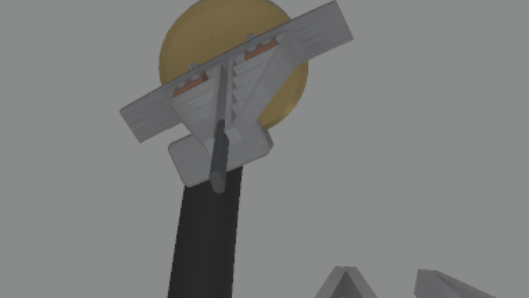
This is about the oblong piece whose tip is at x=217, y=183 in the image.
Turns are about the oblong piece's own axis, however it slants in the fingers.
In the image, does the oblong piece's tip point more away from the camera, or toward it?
toward

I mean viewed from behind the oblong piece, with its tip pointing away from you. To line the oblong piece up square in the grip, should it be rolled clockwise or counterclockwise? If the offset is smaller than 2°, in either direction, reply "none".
clockwise
